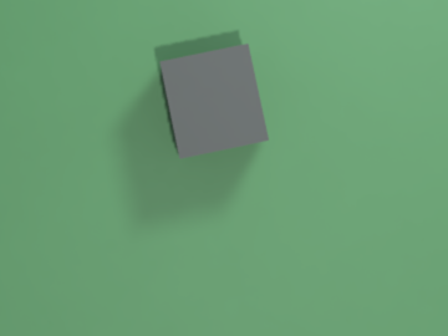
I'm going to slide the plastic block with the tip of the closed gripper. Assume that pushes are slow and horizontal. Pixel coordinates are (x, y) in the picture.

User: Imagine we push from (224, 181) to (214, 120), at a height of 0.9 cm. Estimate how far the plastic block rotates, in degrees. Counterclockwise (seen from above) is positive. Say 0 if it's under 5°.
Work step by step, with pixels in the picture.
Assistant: In the picture, it goes mostly up.
The center of mass is at (213, 102).
The push's line passes through the center of mass.
Pushing up, through the center of mass, slides it with almost no turn.
Answer: 0
